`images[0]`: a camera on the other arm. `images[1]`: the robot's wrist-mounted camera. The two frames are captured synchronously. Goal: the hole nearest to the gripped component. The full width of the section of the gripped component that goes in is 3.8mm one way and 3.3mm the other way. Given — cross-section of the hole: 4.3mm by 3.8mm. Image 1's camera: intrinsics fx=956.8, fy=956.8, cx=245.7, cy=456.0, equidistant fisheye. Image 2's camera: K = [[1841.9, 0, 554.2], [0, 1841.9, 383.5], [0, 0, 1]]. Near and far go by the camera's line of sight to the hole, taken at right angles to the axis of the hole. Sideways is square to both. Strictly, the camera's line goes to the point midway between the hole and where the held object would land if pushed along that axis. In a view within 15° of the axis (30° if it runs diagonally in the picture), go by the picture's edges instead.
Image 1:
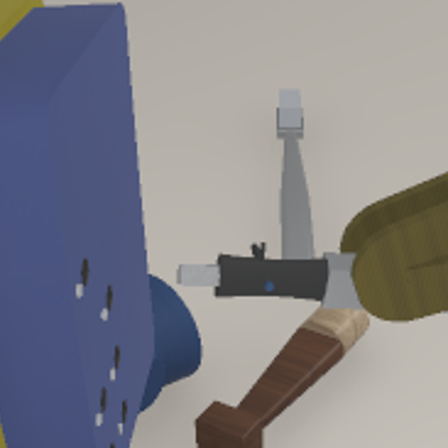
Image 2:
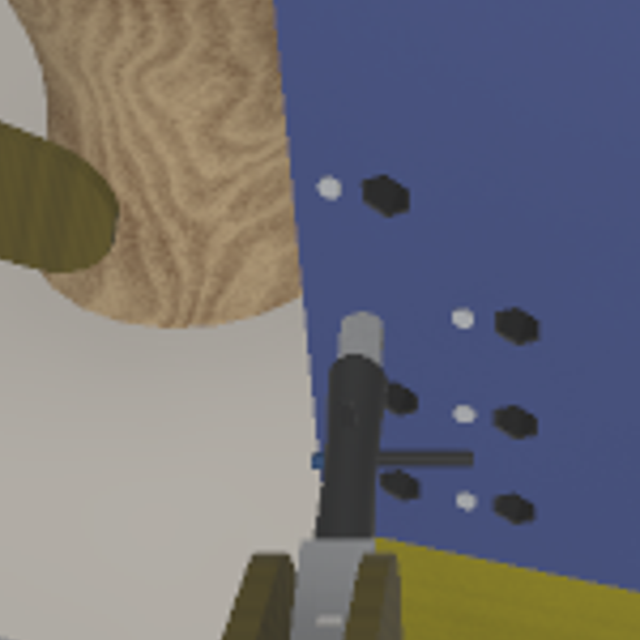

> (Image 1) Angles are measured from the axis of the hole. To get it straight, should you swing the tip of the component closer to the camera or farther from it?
farther
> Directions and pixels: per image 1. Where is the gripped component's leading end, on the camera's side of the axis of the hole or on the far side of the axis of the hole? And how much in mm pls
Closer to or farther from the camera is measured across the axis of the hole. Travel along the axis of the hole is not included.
3 mm to the far side
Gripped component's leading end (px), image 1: (178, 274)
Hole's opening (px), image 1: (85, 272)
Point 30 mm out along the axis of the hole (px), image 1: (287, 276)
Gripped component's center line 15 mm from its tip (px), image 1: (276, 278)
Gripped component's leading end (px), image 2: (363, 322)
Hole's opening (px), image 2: (385, 196)
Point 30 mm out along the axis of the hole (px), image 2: (260, 445)
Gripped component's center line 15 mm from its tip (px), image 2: (349, 479)
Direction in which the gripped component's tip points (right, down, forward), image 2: [0.01, -0.81, 0.59]
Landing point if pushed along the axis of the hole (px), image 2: (413, 217)
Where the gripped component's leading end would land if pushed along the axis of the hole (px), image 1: (90, 273)
